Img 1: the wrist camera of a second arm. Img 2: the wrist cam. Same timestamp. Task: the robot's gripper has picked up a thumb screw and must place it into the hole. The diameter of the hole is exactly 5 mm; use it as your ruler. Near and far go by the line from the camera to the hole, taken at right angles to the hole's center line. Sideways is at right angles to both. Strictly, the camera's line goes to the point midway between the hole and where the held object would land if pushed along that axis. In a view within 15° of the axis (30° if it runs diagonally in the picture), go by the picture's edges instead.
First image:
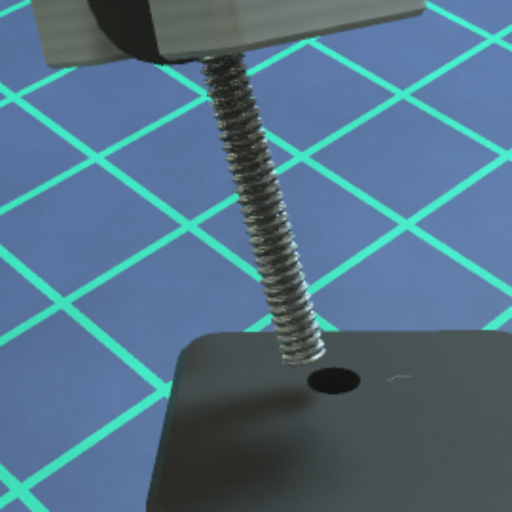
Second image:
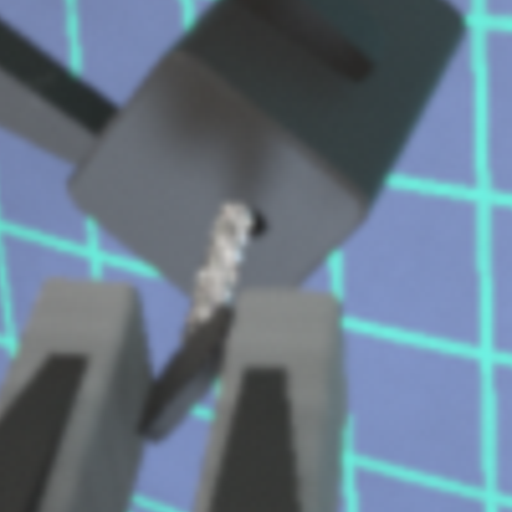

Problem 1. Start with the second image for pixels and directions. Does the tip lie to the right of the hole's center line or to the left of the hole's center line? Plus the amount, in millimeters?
left, 1.9 mm
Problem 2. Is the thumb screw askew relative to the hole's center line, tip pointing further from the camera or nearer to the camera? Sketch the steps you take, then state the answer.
Tip at [235, 216]
30 mm back along its center line: [193, 356]
If it were straight, that would be at [129, 369]
The difference has a component of 38.5 px nearer to the camera
At about 5.82 px/mm, that's 38.5 / 5.82 = 6.6 mm
Its tail end leans asin(6.6 / 30) = 13° that way, so its tip points further from the camera
Answer: further
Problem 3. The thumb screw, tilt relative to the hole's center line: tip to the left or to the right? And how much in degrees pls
left, 9°
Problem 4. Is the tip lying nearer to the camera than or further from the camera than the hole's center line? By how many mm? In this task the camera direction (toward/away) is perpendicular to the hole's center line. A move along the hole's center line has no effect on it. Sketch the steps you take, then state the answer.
The second image: tip at [235, 216], hole at [249, 221]
The first image: tip at [304, 357], hole at [333, 380]
Let g be the gap along the axis, d the offset away from the second image's camera, and s the offset to the right in the second image
s ≈ -1.9 mm
In the second image it looks 0.4 mm out along the axis: 0.69 g + 0.73 d + 0.01 s = 0.4
In the first image it looks -2.5 mm across the axis (right is positive): 0.99 d - 0.11 s = -2.5
Solving: g = 3.5 mm, d = -2.7 mm
Answer: nearer, 2.7 mm
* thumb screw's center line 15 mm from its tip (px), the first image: [259, 196]
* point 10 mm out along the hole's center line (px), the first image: [332, 281]
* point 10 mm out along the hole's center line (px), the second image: [218, 267]
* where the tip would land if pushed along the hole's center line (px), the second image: [246, 200]
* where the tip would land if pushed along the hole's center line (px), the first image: [305, 392]
